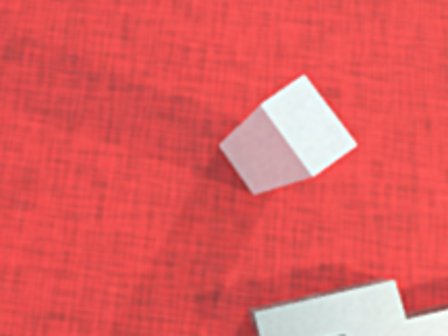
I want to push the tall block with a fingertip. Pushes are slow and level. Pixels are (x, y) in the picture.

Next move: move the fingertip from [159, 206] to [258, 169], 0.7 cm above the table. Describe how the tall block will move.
It slides, and turns counterclockwise by about 40° (seen from above).
